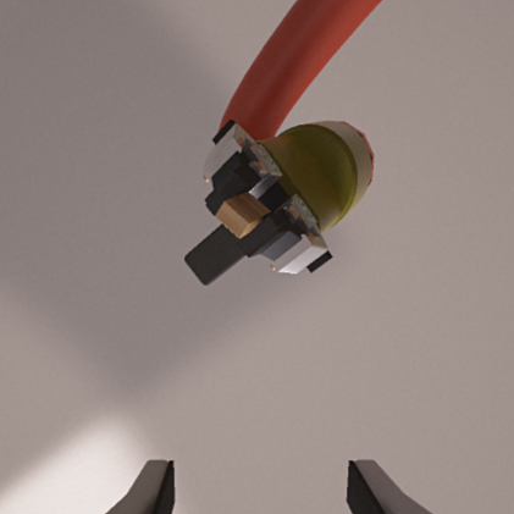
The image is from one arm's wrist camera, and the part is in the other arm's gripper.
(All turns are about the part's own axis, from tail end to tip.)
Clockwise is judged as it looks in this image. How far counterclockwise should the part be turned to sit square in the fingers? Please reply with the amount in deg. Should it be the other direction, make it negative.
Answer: -12
